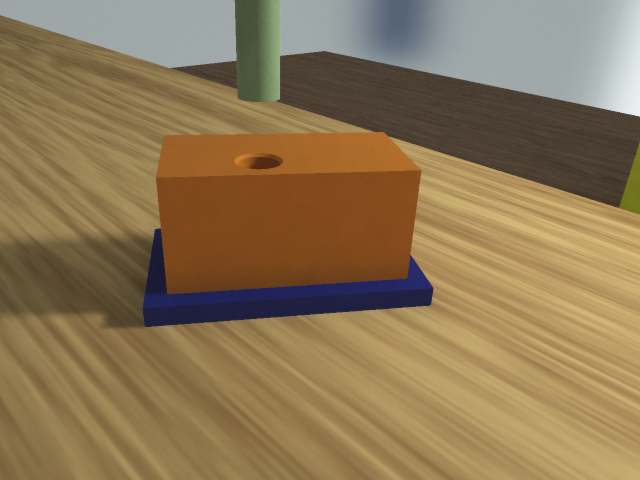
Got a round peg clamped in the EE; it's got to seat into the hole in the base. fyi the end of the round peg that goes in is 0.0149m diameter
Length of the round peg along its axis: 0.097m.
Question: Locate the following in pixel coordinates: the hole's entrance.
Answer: (258, 160)
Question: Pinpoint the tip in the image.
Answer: (258, 97)
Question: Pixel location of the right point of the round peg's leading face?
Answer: (280, 98)
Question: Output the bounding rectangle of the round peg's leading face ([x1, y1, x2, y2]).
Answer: [237, 93, 280, 102]
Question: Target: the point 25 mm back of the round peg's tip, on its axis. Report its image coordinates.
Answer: (257, 21)
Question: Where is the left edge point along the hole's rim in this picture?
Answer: (237, 160)
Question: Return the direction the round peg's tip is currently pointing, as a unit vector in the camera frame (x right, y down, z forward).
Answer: [-0.03, 0.90, 0.43]
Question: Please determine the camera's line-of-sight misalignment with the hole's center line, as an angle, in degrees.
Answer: 71°
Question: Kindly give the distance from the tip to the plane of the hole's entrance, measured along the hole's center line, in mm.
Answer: 22.8 mm
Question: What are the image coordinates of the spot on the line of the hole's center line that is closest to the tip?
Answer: (258, 98)
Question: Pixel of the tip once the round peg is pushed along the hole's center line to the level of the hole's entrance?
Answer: (259, 159)
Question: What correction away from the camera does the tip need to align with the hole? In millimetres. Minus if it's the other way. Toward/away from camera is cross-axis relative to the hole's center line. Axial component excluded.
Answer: -1.2
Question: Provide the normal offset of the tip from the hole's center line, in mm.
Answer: 1.3 mm
